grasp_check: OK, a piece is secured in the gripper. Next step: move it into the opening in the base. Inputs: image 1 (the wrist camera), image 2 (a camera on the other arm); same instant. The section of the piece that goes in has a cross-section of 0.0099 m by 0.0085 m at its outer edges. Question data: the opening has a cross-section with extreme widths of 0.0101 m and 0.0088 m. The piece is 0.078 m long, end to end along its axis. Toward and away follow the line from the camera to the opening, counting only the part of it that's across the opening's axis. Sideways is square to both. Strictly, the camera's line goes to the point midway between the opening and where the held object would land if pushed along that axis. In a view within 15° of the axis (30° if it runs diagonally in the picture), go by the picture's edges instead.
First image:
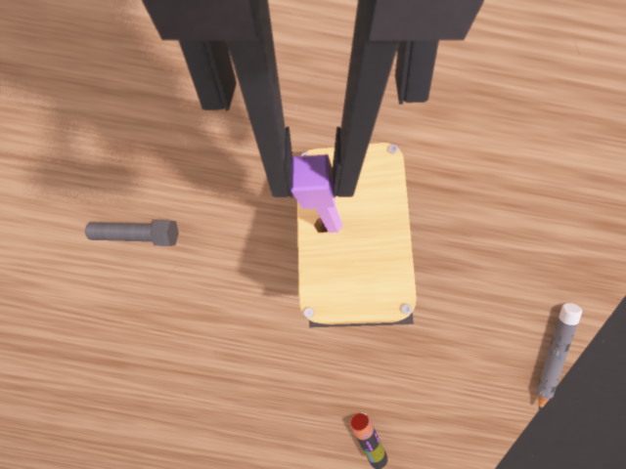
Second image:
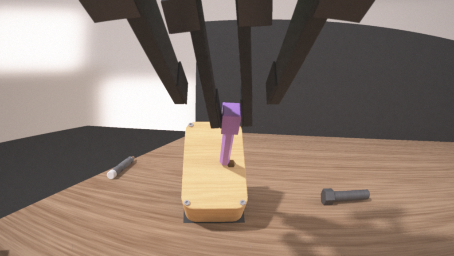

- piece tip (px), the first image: (333,225)
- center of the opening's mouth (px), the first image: (322,225)
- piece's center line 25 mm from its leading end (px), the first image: (328,212)
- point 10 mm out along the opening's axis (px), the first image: (319,220)
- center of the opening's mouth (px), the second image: (231,163)
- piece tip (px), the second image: (224,161)
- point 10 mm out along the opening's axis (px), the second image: (231,158)
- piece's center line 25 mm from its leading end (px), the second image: (226,147)
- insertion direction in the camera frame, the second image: [-0.06, 0.61, 0.79]
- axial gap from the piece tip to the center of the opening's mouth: 2.0 mm
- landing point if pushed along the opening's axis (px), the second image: (224,162)
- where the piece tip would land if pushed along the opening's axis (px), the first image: (334,226)
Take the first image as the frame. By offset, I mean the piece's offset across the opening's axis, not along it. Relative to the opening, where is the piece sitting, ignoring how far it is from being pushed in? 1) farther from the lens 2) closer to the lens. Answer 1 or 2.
2
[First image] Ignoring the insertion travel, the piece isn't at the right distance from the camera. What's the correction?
Move it farther from the camera.
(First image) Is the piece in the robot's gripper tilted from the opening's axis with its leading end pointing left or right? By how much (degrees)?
1° right
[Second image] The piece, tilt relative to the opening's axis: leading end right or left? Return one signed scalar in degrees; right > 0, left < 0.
-1
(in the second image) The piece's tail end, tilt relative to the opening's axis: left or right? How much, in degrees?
1° right
